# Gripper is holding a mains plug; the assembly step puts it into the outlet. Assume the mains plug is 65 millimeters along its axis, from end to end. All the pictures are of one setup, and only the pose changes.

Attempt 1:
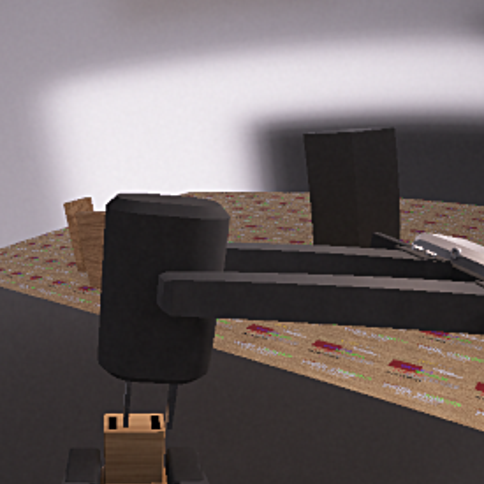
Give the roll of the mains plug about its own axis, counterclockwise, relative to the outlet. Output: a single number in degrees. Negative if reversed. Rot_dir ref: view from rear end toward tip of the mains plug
-1
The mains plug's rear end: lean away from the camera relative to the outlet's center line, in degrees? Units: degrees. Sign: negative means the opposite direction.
0
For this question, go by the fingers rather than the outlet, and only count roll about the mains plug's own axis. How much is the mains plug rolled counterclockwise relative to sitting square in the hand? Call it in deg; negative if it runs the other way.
-10

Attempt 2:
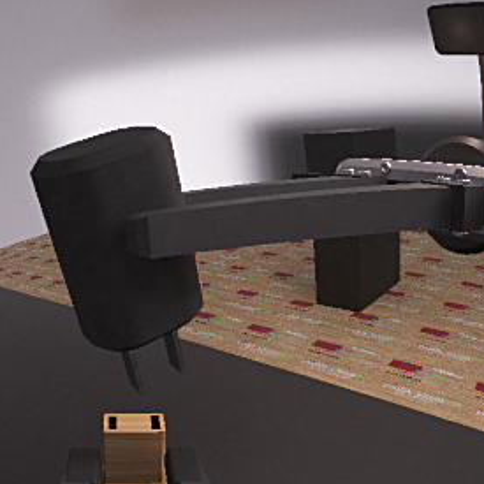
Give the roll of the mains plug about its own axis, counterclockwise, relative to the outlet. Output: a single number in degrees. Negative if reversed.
25
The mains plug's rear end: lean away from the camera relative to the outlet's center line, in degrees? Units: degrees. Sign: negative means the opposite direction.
-11
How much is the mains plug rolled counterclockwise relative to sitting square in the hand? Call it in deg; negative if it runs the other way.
-2

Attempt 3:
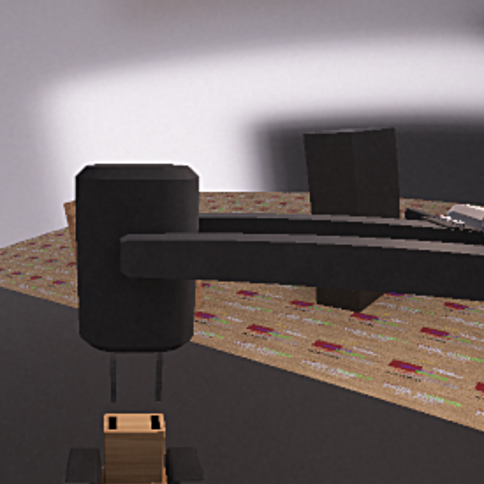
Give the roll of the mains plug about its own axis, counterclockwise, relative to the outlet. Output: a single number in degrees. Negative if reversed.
0
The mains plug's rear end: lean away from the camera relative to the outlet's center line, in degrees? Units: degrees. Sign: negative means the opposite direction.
0
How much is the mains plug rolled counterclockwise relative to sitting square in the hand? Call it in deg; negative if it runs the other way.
0

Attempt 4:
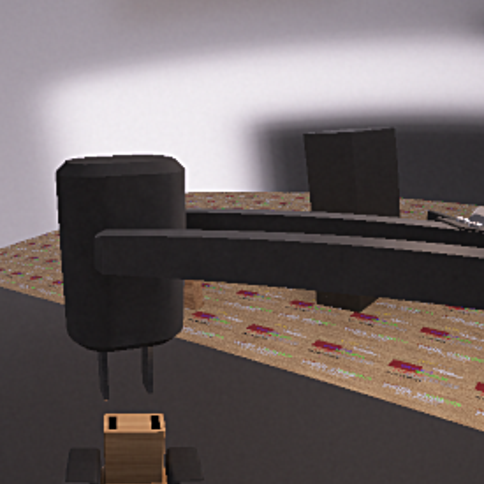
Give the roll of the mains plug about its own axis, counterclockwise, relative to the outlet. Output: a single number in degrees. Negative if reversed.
13
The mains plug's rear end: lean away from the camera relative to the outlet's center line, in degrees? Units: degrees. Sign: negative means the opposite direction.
-3
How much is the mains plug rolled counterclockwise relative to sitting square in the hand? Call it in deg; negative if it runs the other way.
18

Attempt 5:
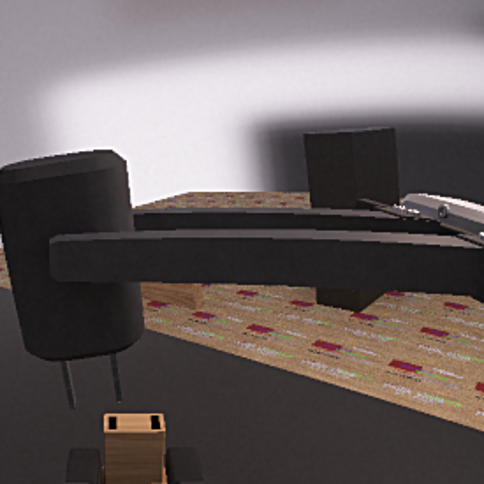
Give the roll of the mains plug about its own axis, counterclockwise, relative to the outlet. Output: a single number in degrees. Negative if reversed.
5
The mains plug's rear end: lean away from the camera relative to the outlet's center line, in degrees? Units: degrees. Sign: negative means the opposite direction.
-4
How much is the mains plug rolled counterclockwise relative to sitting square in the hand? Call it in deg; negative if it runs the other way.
-2
